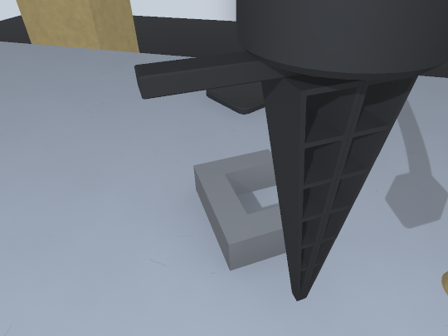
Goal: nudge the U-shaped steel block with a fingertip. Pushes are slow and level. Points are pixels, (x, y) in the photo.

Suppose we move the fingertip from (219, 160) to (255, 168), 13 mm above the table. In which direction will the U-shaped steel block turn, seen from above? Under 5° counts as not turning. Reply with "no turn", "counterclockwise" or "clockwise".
clockwise
